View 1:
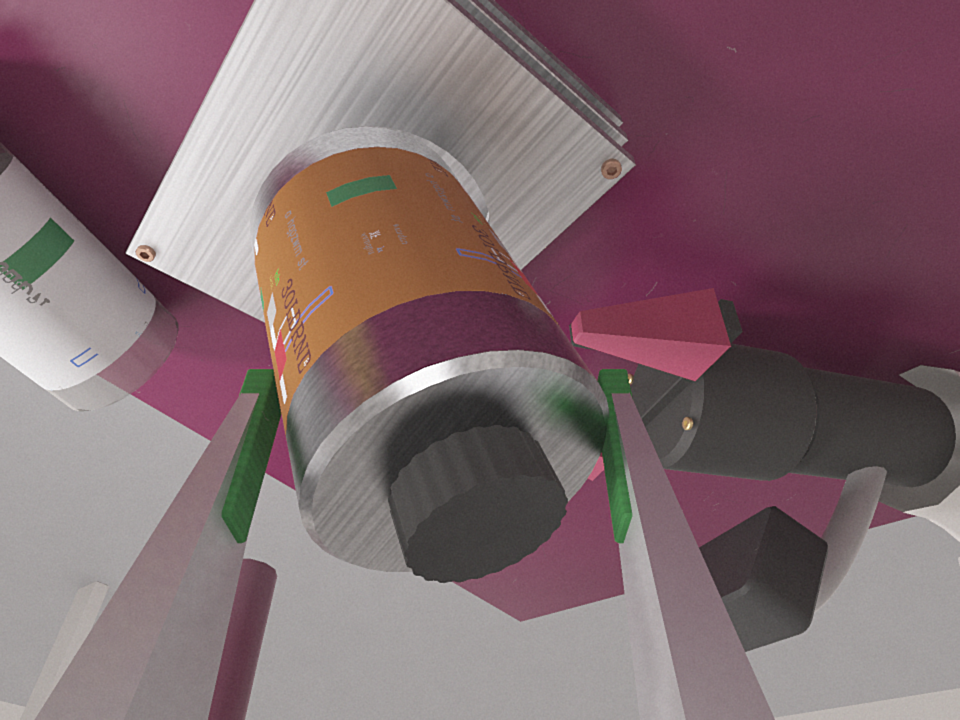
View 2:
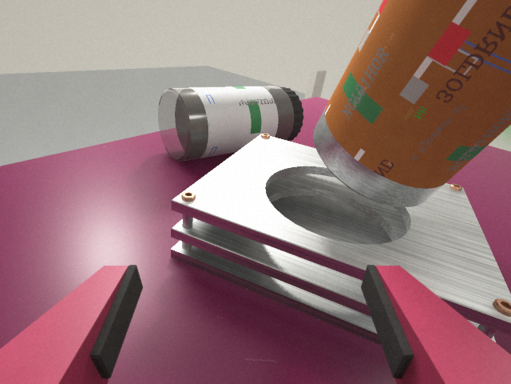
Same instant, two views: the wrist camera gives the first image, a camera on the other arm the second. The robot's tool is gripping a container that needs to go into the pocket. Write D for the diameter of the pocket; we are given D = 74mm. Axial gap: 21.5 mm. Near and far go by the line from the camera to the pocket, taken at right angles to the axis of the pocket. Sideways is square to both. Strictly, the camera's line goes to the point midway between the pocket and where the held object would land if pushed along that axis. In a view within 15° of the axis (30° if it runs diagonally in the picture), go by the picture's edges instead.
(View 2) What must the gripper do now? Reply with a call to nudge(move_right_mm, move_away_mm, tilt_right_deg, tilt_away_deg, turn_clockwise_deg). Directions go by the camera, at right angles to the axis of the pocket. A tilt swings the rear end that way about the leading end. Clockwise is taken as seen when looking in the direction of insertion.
nudge(-10.2, -11.1, -15, 14, 0)
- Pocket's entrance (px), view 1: [382, 229]
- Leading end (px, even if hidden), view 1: [362, 229]
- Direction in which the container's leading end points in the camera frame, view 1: [-0.34, -0.65, 0.68]
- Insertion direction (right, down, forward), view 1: [0.00, -0.73, 0.68]
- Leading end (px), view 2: [370, 158]
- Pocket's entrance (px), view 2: [335, 197]
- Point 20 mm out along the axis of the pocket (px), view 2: [346, 162]
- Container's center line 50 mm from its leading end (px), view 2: [441, 66]
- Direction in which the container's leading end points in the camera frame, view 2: [-0.27, 0.63, 0.73]
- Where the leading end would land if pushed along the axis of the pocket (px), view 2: [357, 194]
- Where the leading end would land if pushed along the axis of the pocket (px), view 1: [370, 190]
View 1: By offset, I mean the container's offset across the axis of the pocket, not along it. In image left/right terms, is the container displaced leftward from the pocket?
Yes
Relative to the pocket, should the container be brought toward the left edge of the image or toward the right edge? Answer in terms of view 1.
It should be brought toward the right edge.
